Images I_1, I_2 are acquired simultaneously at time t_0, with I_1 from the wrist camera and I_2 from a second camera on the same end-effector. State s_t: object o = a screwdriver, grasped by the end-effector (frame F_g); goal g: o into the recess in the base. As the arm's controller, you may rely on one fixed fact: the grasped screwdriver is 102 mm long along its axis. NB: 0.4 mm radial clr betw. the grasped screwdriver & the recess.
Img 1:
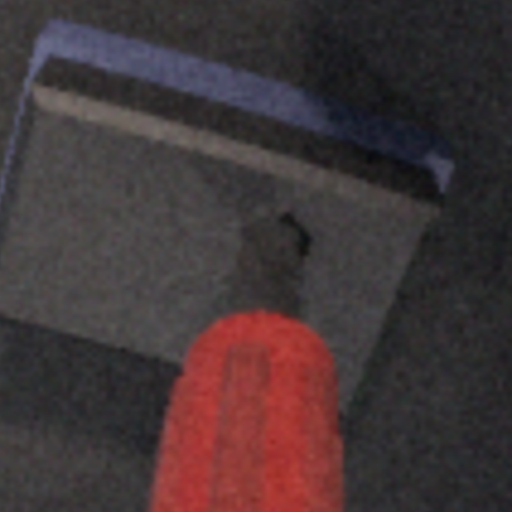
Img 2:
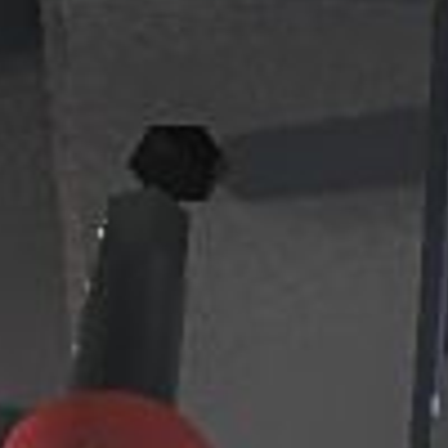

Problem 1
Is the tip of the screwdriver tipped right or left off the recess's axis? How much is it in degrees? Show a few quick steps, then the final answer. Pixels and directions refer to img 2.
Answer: Tip at [145, 222]
20 mm back along its center line: [126, 362]
If it were straight, that would be at [126, 362]
The difference has a component of 0.0 px right
At about 15.12 px/mm, that's 0.0 / 15.12 = 0.0 mm
Its tail end leans asin(0.0 / 20) = 0° that way
Answer: 0°
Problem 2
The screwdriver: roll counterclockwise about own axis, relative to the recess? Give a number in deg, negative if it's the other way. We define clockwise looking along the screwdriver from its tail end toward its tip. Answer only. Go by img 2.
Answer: 17
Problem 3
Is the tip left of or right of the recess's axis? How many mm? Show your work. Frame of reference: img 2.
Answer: Tip at [145, 222], recess at [178, 164]
Gap along the axis ≈ 6.7 mm
Pushed straight in, it lands at [151, 182]
Its miss has a component of 25.4 px left
Scale that way ≈ 13.07 px/mm
Offset = 25.4 / 13.07 = 1.9 mm
Answer: Left, 1.9 mm
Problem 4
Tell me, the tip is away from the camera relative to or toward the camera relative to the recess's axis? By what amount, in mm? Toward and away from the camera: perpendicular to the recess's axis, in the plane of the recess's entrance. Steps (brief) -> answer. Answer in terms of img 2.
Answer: Img 2: tip at [145, 222], recess at [178, 164]
Img 1: tip at [269, 243], recess at [279, 243]
Let g be the gap along the axis, d the offset away from img 2's camera, and s the offset to the right in img 2
s ≈ -1.9 mm
In img 2 it looks 4.8 mm out along the axis: 0.46 g + 0.89 d + 0.01 s = 4.8
In img 1 it looks 0.1 mm out along the axis: 0.37 g - 0.37 d + 0.85 s = 0.1
Solving: g = 6.6 mm, d = 2.0 mm
Answer: Away, 2.0 mm
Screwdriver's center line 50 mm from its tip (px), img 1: [252, 477]
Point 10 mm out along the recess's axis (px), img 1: [277, 276]
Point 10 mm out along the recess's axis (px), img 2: [172, 224]
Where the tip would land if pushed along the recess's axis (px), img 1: [271, 222]
